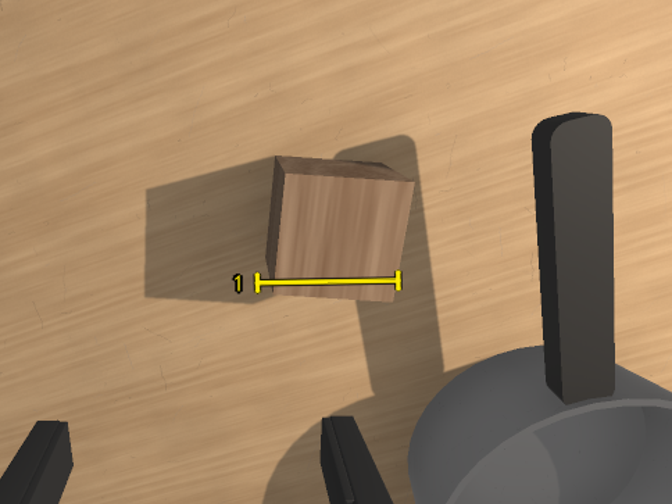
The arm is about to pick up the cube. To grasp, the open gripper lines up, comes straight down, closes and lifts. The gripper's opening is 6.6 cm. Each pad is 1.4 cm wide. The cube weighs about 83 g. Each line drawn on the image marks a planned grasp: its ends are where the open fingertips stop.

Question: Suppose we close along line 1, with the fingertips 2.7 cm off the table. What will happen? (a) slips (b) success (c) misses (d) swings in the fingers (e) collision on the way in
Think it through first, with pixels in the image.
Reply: Open fingertips: (257, 282) and (398, 280)
Way in: clear.
The fingers overlap it by 2.5 cm from their tips.
Width at the pads: 5.1 cm
Once gripped, the pads press on it head-on.
Weight: about 83 g
Center of mass: (330, 224), 2.5 cm horizontally from the middle of where it's gripped
The pads can hold that.
Answer: b
